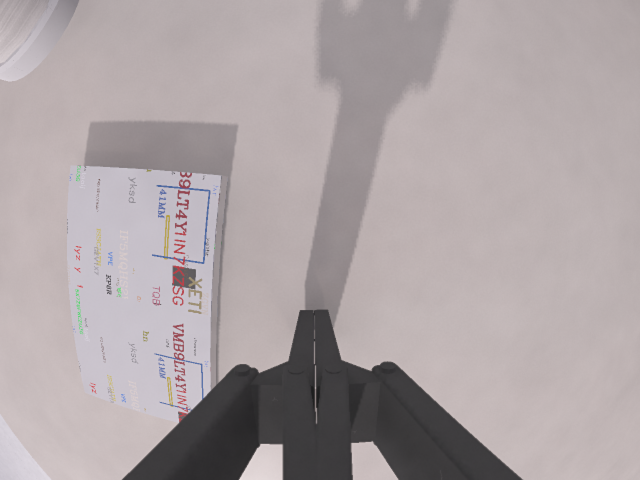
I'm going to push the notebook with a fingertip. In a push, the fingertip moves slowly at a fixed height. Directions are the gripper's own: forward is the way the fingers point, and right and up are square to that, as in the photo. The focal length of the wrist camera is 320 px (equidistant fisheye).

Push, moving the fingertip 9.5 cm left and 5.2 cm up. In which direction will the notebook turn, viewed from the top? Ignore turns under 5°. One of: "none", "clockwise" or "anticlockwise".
anticlockwise

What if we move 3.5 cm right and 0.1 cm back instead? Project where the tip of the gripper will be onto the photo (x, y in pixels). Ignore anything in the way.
(391, 331)

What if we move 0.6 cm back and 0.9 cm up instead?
(314, 319)
